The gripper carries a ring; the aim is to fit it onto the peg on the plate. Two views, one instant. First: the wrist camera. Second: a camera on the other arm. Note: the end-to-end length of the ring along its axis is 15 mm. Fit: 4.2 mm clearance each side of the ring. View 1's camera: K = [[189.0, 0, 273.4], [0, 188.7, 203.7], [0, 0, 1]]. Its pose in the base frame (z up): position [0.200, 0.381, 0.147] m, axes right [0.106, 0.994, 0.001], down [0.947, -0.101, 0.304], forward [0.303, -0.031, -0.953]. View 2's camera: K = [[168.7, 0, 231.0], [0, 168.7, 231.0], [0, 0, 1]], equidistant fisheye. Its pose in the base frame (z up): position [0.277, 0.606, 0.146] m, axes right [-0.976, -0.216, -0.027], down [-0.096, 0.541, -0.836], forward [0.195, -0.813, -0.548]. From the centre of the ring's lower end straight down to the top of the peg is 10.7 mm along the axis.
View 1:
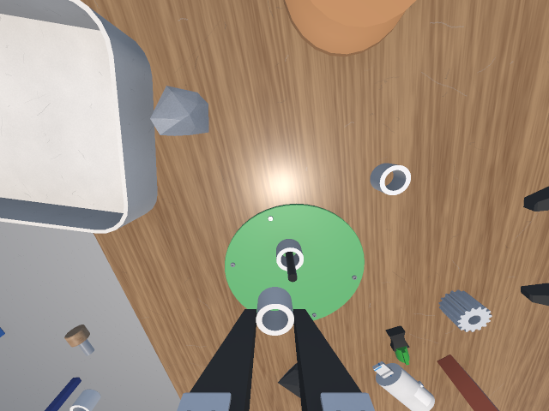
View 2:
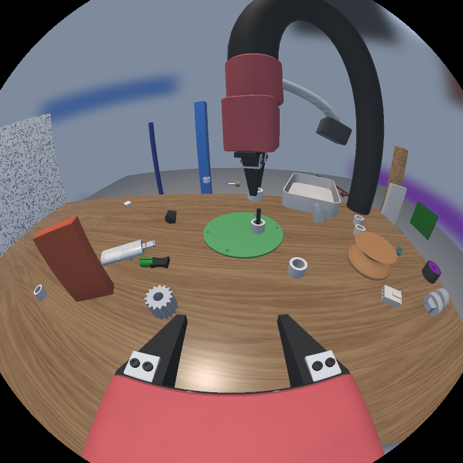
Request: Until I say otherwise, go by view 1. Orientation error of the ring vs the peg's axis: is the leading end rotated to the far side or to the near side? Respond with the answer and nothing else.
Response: Far side

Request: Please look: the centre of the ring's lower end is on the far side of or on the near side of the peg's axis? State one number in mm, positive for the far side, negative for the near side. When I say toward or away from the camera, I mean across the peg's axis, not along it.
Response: 8

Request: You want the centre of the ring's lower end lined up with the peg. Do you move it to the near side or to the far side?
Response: Near side

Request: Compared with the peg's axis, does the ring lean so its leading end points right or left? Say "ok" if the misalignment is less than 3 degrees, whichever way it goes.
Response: ok

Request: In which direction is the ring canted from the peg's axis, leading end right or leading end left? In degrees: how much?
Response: 1 degree left
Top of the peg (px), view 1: [292, 278]
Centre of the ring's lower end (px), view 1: [274, 301]
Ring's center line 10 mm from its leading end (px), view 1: [274, 313]
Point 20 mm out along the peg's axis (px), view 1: [296, 301]
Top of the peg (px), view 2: [258, 209]
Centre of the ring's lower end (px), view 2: [254, 198]
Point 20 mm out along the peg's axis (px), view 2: [259, 196]
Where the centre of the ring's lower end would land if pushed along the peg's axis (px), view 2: [254, 205]
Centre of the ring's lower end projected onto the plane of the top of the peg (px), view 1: [274, 289]

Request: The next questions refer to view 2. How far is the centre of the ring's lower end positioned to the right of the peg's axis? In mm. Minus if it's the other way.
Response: -7

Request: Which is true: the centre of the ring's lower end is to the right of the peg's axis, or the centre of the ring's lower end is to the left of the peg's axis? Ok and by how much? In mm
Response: 7 mm left

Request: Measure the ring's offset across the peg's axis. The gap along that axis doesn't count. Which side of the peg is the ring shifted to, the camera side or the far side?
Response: The far side, 14 mm.

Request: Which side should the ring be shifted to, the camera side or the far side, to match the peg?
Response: The camera side, 14 mm.
